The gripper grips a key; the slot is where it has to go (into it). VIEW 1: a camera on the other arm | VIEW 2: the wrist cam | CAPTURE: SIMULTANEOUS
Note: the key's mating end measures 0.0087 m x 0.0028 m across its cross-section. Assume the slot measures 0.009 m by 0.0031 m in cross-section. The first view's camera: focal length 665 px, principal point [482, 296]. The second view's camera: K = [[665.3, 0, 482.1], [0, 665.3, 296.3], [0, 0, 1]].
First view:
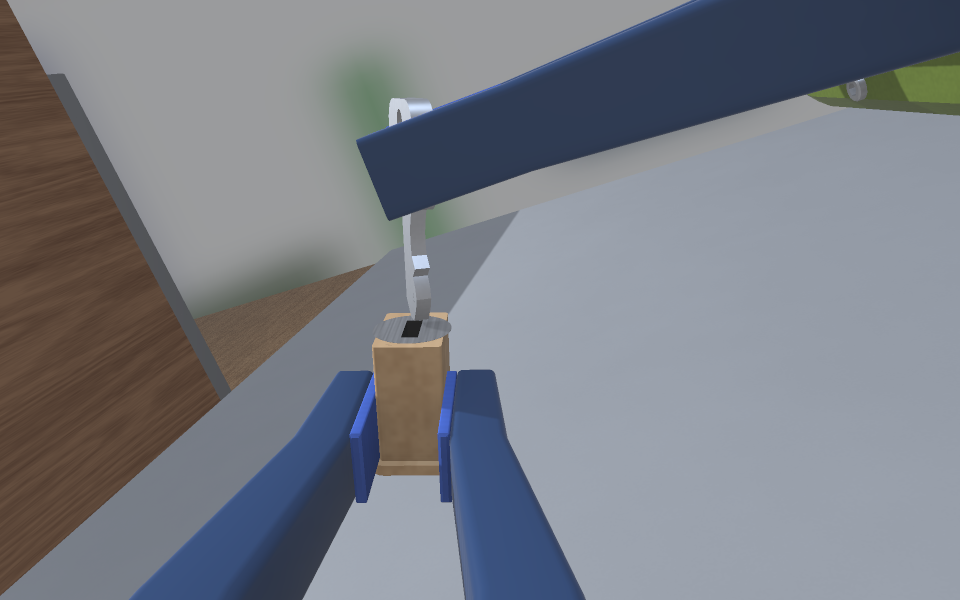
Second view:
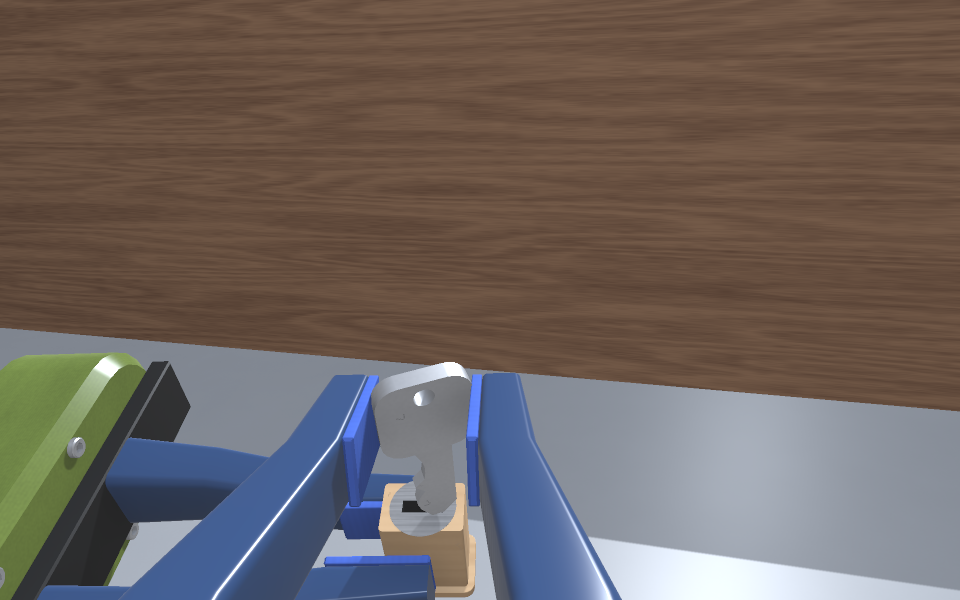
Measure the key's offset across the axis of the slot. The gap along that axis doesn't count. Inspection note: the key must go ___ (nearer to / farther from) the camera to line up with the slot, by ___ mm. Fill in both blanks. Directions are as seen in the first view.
Nearer to, 3 mm

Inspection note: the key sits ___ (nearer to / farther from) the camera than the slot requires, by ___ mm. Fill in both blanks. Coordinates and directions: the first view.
Farther from, 3 mm

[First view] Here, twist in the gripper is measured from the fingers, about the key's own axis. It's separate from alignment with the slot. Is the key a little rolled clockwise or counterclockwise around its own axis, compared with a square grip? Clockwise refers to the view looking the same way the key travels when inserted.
Counterclockwise

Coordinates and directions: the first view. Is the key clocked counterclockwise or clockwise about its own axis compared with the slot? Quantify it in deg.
Counterclockwise, 20.1°

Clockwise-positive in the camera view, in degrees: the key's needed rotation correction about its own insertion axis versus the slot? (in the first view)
20.1°

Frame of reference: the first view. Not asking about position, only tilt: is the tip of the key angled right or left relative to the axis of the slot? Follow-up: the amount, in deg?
0.0°
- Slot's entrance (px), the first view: [412, 328]
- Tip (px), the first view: [419, 317]
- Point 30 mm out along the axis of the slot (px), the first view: [403, 165]
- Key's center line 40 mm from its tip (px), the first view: [409, 98]
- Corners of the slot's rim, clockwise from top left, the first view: [407, 320], [422, 320], [417, 337], [400, 337]
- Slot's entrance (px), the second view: [422, 506]
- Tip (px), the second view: [436, 508]
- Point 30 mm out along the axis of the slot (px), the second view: [409, 413]
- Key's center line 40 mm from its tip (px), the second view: [419, 376]
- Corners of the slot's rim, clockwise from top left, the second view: [403, 500], [443, 500], [442, 512], [401, 512]
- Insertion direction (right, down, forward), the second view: [0.03, 0.79, 0.61]
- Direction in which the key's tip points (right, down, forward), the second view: [0.03, 0.79, 0.61]
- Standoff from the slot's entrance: 1 mm
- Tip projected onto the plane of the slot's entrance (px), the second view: [436, 510]
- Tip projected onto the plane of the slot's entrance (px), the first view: [420, 322]

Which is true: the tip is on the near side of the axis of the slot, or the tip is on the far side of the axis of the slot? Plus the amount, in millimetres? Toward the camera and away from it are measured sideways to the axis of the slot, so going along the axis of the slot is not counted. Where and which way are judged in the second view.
Near side, 2 mm

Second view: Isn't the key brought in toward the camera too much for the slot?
Yes
